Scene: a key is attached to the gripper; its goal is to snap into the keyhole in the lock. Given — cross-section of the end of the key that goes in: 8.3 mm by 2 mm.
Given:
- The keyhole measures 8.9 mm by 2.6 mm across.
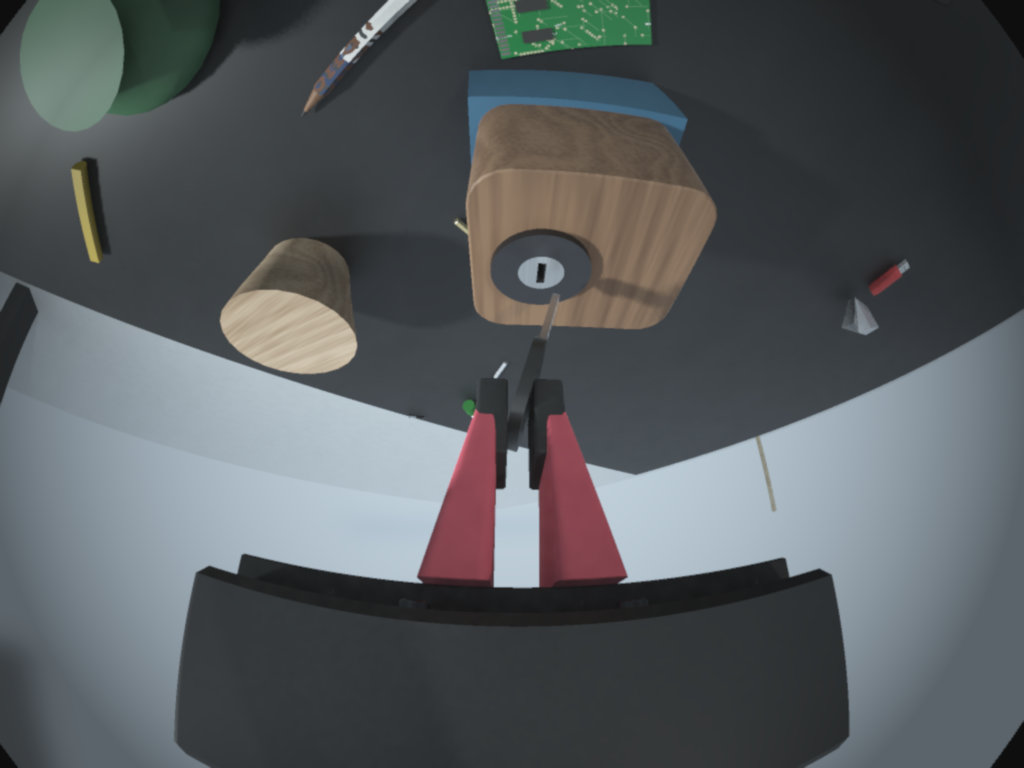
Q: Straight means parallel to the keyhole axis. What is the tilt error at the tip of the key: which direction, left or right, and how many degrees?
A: Right, 16°

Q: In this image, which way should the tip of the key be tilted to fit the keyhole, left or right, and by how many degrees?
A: Left, 16 degrees

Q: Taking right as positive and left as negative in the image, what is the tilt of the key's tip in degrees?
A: 16°

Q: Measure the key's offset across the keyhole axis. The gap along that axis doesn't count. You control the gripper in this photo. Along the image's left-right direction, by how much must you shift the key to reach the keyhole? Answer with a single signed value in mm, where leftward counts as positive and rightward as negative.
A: +4.1 mm

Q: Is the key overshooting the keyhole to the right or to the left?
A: right

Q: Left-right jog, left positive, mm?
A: 4.1 mm

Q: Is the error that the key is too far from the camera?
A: Yes

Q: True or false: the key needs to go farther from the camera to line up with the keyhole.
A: False
